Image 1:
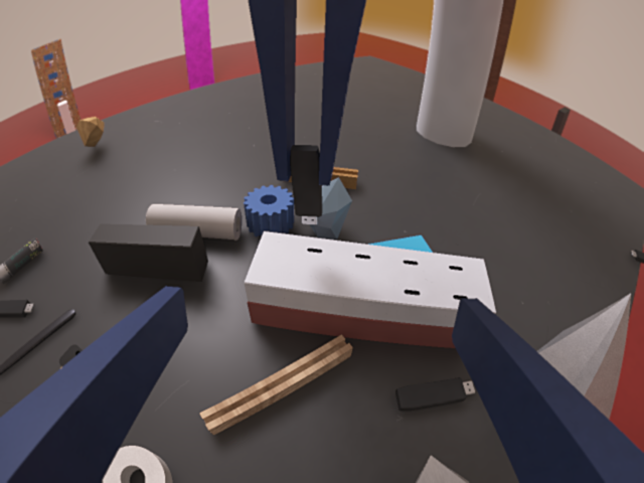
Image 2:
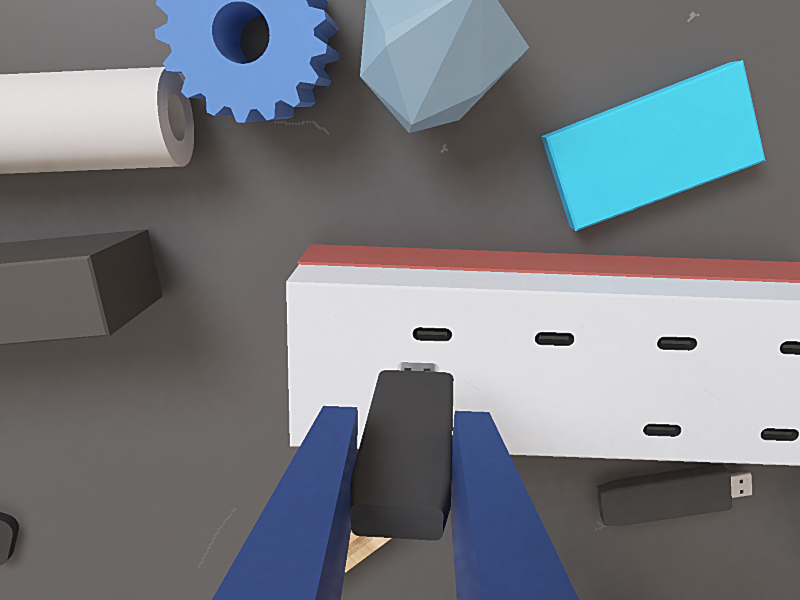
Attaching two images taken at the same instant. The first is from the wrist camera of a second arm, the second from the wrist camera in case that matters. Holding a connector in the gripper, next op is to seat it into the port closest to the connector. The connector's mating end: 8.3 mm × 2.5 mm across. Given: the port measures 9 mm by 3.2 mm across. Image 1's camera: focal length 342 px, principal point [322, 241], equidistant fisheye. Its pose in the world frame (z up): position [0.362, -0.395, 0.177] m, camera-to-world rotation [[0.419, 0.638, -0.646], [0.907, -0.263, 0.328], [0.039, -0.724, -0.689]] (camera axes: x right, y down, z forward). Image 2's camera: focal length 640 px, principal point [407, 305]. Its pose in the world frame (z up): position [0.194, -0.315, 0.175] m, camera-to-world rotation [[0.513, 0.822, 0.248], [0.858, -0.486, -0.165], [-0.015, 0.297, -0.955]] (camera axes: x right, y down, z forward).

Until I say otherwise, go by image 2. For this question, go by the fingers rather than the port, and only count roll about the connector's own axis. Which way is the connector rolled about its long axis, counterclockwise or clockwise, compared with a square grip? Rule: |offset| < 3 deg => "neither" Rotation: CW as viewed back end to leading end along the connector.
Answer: neither
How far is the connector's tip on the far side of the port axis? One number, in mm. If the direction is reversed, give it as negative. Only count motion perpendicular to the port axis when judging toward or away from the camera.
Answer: -0.3
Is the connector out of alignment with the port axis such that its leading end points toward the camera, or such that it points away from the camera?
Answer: Toward
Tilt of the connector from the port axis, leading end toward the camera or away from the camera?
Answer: Toward
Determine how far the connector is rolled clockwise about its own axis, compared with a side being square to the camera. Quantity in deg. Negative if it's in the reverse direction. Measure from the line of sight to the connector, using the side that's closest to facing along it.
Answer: -6
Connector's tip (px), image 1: [309, 223]
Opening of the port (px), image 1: [314, 250]
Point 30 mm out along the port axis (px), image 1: [316, 208]
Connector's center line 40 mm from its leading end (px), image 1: [305, 158]
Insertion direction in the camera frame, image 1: [-0.04, 0.72, 0.69]
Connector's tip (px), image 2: [418, 367]
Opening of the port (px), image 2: [432, 334]
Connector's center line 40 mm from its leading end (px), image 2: [400, 494]
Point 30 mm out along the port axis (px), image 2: [436, 390]
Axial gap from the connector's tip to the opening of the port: 19.9 mm
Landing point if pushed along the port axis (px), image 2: [418, 333]
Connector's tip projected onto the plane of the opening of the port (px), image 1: [309, 249]
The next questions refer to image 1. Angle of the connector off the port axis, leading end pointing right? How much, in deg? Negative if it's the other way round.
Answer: 4
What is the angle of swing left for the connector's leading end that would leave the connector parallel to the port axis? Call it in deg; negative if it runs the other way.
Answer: 4
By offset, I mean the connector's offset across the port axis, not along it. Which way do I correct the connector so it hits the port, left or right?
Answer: right
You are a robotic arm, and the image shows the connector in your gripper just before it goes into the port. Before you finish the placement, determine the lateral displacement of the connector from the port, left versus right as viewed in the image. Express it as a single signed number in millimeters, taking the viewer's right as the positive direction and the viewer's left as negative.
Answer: -3.1 mm
